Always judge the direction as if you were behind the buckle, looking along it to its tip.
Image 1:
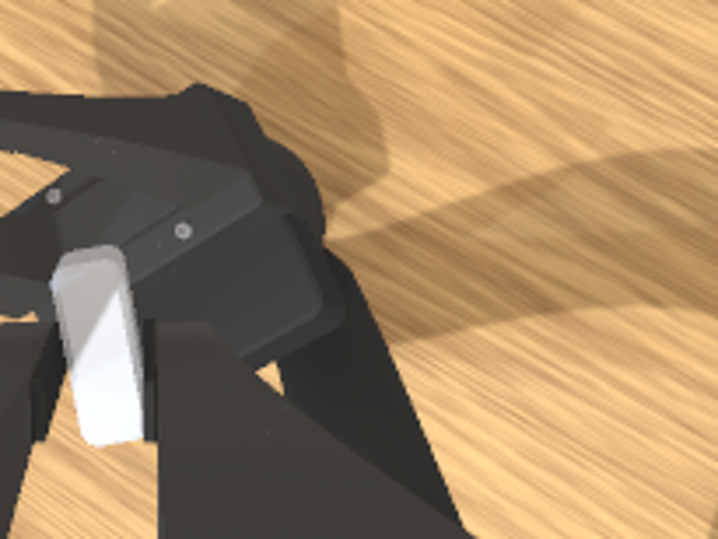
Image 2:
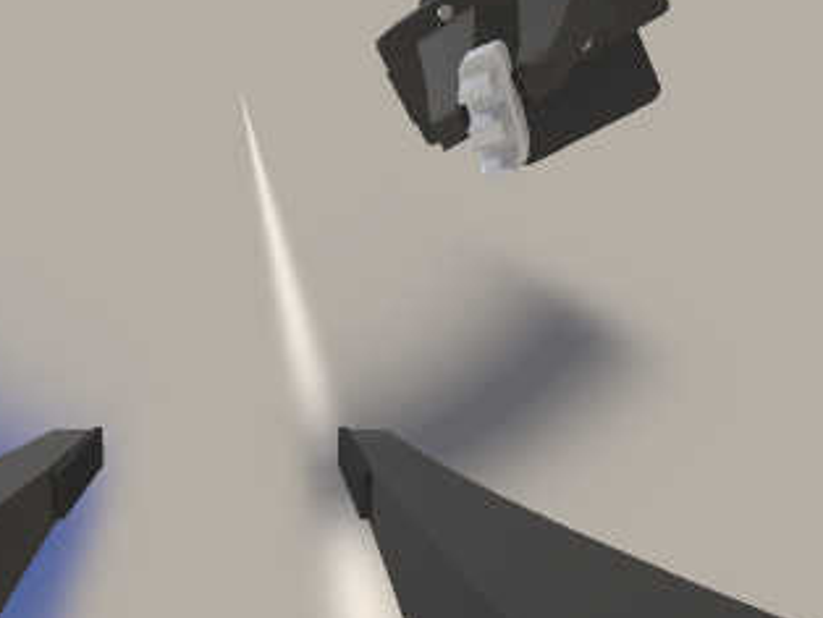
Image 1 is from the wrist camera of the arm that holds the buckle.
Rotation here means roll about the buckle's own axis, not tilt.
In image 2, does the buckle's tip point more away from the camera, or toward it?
Toward
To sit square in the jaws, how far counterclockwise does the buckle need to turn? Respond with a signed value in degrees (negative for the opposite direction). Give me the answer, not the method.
-10
